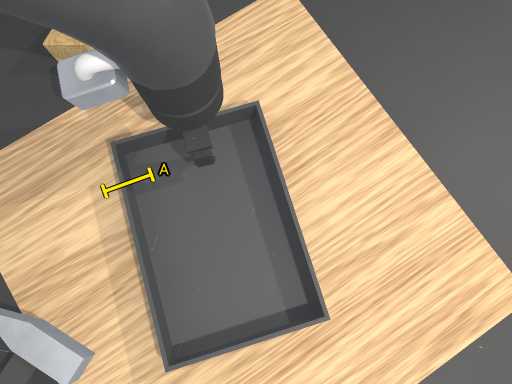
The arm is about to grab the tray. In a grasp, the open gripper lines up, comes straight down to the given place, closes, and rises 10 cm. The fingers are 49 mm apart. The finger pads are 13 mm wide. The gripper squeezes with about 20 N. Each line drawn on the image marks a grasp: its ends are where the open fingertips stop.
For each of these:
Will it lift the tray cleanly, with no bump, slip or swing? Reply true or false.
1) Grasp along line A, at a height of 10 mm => true
